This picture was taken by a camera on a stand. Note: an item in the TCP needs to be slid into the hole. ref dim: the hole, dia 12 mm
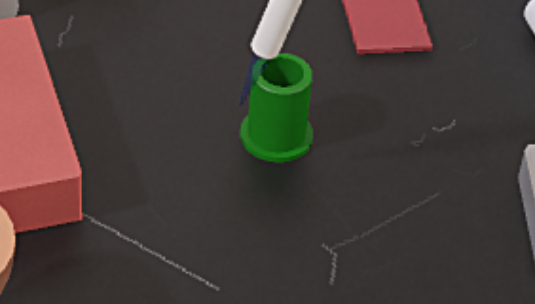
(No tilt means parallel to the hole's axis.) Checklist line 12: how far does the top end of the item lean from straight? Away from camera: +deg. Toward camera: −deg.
-4.7°

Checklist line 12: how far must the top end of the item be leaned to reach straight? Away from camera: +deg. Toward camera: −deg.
4.7°

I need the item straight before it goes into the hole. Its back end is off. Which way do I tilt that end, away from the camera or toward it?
Away from the camera.

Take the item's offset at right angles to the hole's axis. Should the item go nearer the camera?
No

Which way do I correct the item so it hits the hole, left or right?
right

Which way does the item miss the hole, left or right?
left

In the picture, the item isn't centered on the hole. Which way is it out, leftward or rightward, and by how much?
Leftward, 10.4 mm

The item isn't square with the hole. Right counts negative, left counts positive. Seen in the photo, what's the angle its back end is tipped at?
-13.2°

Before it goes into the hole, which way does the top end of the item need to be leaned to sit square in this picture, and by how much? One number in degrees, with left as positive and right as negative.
13.2°
